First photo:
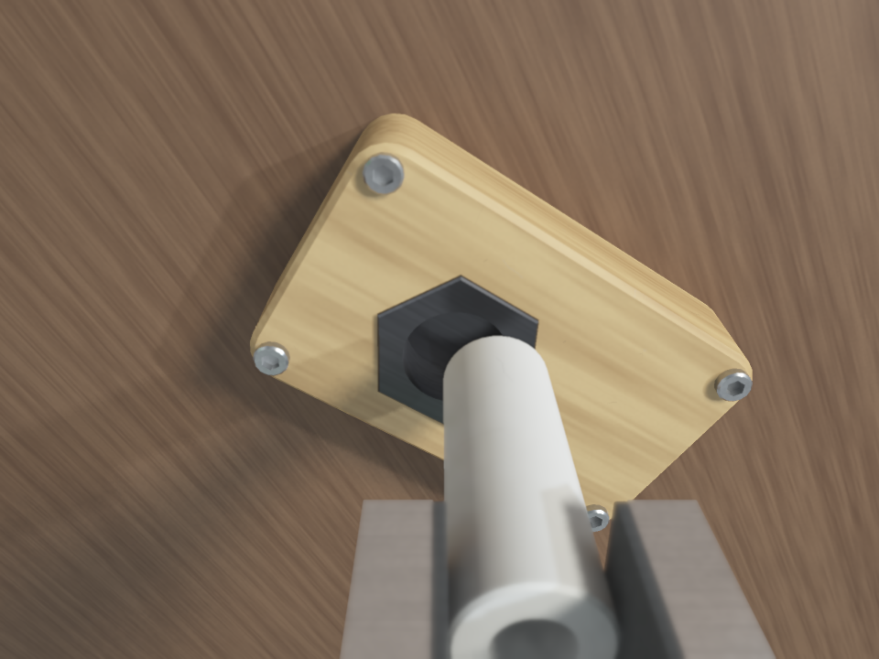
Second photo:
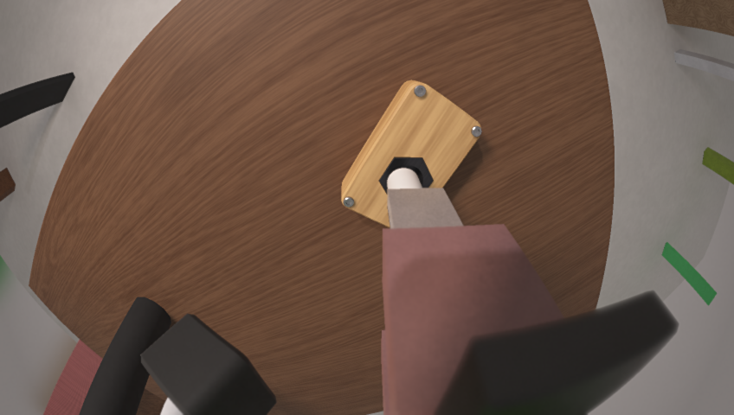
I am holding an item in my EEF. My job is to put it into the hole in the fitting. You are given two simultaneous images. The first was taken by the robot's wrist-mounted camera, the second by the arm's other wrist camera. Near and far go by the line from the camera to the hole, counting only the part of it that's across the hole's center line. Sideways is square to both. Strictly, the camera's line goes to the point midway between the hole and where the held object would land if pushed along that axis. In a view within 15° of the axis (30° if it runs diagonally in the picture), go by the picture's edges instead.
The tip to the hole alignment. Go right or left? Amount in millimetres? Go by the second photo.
right, 2.6 mm
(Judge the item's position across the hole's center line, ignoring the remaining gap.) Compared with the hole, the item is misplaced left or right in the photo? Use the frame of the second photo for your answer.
Left
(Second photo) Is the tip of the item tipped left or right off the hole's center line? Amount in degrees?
right, 3°
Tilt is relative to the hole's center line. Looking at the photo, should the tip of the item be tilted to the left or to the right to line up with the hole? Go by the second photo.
To the left.
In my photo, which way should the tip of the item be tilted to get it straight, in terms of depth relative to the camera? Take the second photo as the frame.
Toward the camera
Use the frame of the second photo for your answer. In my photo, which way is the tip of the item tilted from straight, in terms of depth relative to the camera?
Away from the camera
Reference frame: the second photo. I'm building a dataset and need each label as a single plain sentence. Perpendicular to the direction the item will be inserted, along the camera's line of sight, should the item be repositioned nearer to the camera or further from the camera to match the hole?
It should be repositioned further from the camera.
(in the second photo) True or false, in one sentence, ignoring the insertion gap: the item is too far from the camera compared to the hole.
False, it is not too far from the camera.
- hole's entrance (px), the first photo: (455, 359)
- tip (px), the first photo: (495, 382)
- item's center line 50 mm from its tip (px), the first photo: (531, 631)
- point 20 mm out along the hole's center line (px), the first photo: (457, 423)
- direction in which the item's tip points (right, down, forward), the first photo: [0.00, -0.45, 0.89]
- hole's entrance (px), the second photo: (407, 181)
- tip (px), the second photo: (403, 183)
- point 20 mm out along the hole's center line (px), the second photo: (414, 195)
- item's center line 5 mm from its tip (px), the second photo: (404, 186)
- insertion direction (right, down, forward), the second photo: [-0.07, -0.50, 0.86]
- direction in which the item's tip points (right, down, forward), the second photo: [0.00, -0.50, 0.87]
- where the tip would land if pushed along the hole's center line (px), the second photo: (398, 171)
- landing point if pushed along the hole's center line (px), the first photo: (490, 333)
